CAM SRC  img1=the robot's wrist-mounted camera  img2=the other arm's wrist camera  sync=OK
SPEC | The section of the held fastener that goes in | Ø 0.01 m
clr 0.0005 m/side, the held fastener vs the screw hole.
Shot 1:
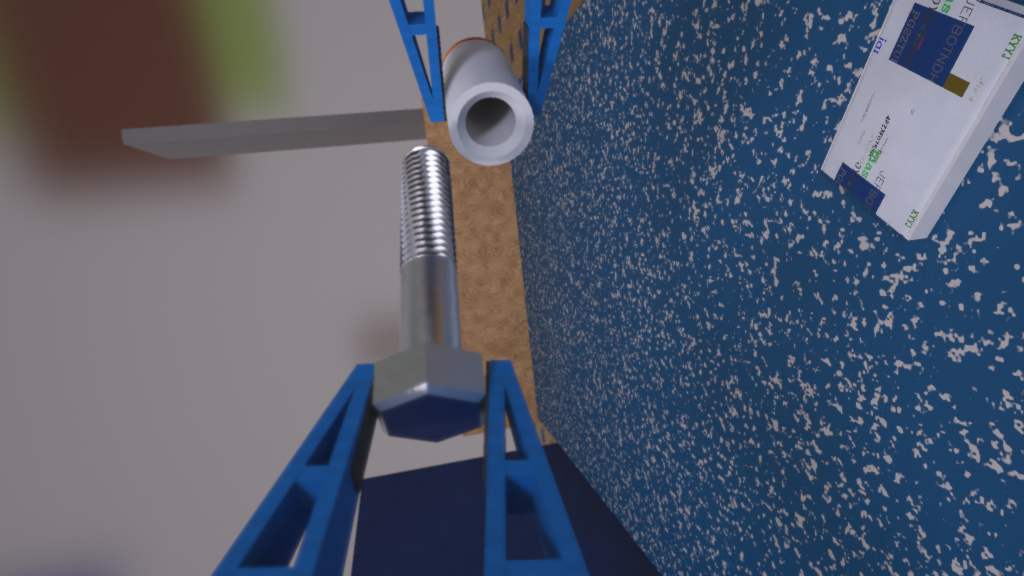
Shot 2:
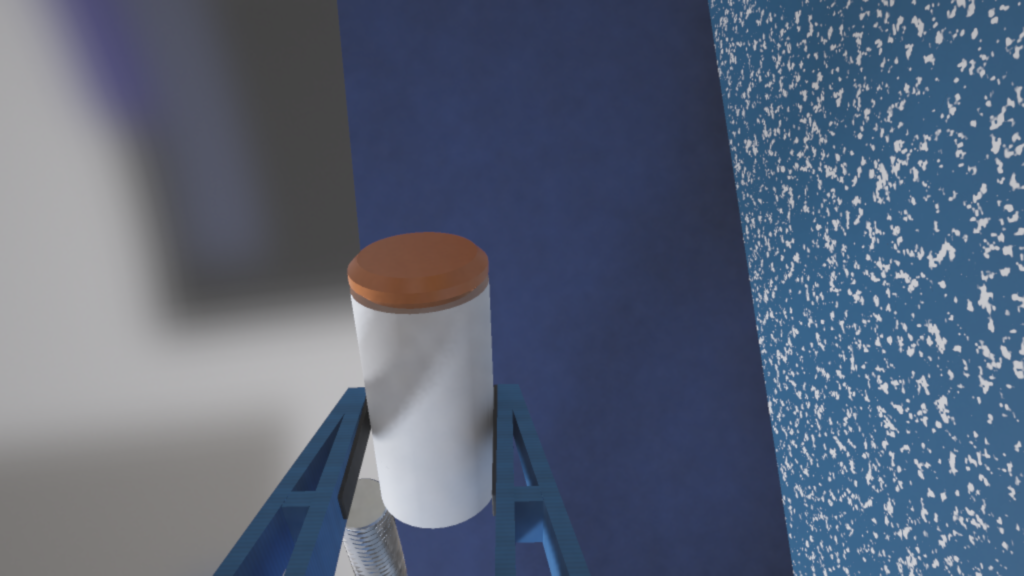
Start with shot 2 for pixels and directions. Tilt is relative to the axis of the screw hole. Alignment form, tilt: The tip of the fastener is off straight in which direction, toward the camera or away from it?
The tip is off straight by 15° toward the camera.

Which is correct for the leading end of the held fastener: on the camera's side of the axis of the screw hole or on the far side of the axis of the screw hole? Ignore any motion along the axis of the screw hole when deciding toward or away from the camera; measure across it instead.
far side

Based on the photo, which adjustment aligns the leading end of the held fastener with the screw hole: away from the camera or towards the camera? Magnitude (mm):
7.6 mm towards
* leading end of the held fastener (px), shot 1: (426, 163)
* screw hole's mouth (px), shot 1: (491, 125)
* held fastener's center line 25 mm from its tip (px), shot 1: (428, 254)
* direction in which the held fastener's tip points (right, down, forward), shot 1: [-0.11, -0.77, 0.62]
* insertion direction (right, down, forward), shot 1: [-0.14, -0.58, 0.80]
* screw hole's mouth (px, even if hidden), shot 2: (439, 481)
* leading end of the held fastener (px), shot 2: (360, 502)
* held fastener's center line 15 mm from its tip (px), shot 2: (372, 543)
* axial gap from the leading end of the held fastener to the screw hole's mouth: 8.1 mm
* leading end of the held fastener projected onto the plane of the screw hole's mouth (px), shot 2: (354, 466)
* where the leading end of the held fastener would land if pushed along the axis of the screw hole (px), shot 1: (425, 148)

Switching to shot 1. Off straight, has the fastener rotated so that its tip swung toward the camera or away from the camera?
Toward the camera

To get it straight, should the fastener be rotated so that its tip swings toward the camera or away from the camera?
Away from the camera

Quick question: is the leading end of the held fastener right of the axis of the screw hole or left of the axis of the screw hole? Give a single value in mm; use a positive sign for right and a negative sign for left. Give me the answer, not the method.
-14.9

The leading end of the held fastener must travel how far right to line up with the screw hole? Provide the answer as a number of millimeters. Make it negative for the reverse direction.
14.9
